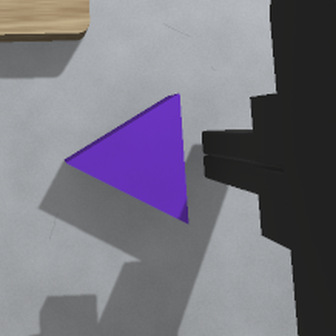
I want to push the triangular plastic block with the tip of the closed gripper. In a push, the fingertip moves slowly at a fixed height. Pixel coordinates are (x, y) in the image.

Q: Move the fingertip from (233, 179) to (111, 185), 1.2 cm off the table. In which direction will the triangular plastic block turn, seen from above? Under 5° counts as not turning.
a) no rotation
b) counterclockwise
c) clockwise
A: c
